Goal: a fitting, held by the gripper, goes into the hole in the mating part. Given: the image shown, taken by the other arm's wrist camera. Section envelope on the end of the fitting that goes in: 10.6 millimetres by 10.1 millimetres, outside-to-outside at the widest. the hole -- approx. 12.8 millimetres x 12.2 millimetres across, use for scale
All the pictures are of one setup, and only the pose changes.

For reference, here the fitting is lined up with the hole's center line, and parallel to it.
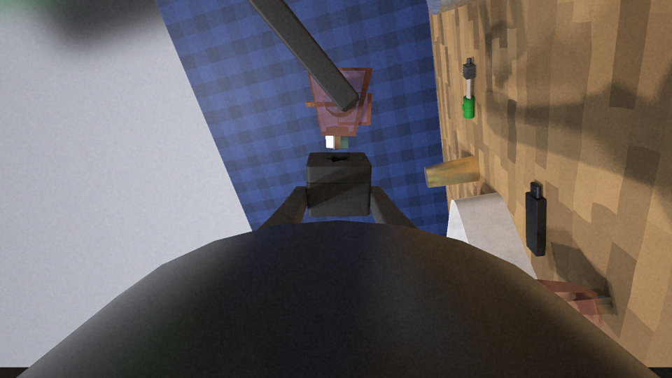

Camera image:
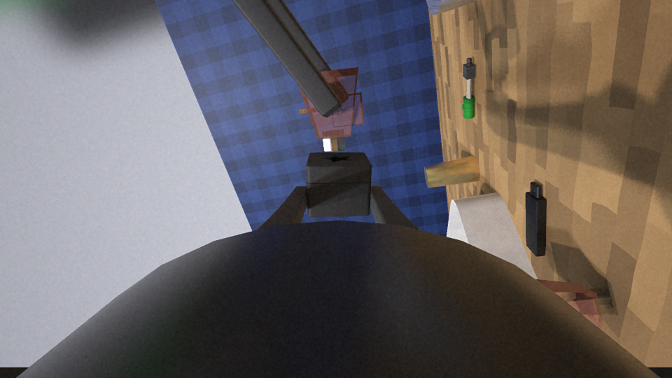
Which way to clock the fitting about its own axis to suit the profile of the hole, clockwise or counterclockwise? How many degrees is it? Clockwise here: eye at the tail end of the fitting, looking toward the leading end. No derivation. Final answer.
counterclockwise, 3 degrees
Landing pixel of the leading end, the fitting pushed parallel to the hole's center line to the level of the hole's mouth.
(336, 157)
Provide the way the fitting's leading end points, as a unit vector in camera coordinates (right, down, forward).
[0.11, 0.96, 0.25]

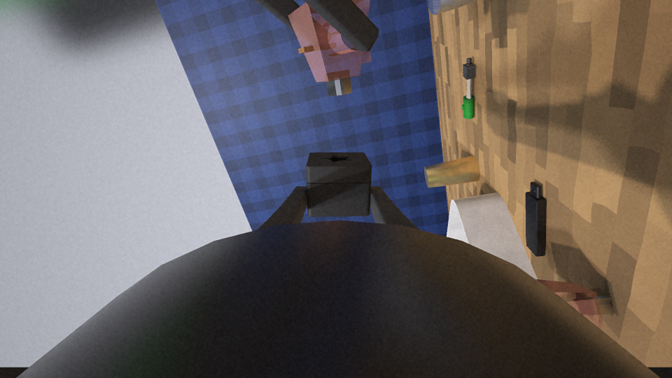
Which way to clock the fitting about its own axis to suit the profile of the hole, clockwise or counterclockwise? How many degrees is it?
clockwise, 24 degrees
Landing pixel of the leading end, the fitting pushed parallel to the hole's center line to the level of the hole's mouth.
(339, 157)
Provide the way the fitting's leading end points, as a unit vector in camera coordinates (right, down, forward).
[0.15, 0.91, 0.39]

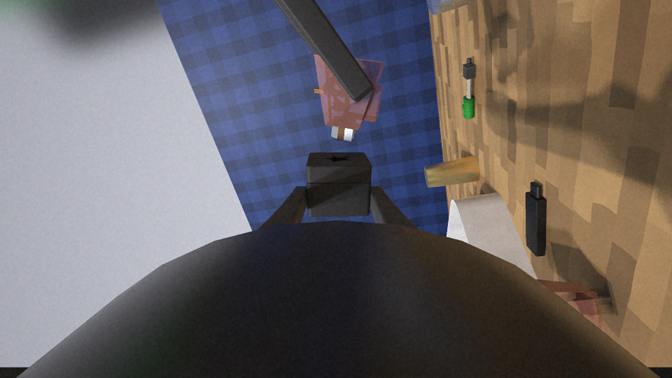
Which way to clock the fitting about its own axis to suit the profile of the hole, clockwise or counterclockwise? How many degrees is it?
counterclockwise, 14 degrees
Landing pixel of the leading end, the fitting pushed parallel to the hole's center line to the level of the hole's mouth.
(342, 158)
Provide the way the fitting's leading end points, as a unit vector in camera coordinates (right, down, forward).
[-0.11, 0.89, 0.43]

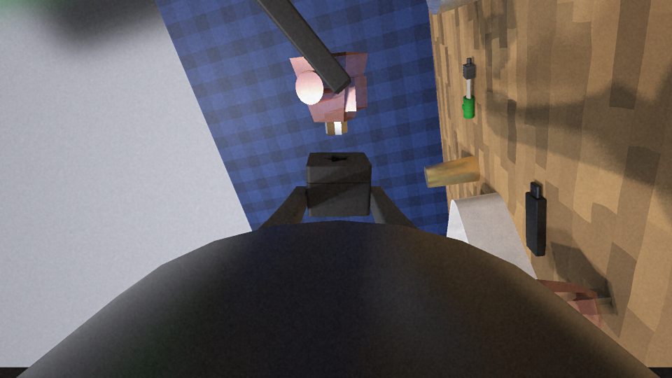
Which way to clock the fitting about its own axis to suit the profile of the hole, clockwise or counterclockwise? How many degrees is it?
counterclockwise, 28 degrees
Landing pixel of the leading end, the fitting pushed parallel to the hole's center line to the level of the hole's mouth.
(336, 155)
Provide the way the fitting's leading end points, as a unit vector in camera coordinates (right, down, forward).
[0.08, 0.92, 0.37]

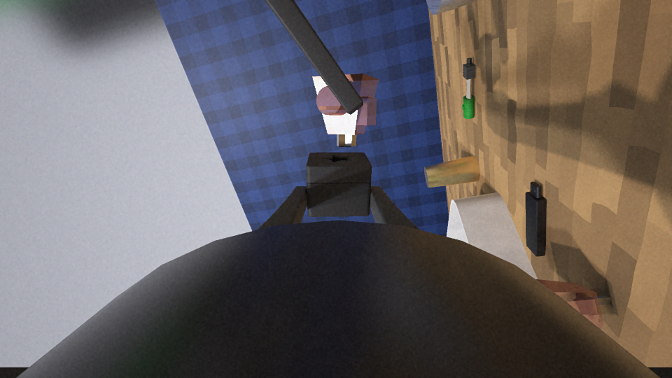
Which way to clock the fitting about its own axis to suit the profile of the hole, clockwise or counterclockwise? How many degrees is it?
counterclockwise, 28 degrees
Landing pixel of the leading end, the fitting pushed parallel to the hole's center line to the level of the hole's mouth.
(346, 150)
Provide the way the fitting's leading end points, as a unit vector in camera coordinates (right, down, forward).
[-0.01, 0.97, 0.24]
